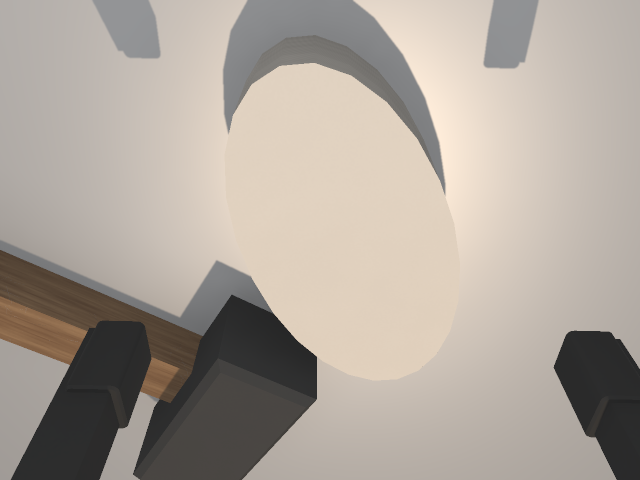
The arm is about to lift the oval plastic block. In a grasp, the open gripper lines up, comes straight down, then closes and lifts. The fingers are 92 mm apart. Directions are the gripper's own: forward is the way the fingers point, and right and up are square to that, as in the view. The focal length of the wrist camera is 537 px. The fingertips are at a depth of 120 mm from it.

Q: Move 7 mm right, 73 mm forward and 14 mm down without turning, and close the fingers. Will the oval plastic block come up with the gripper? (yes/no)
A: yes
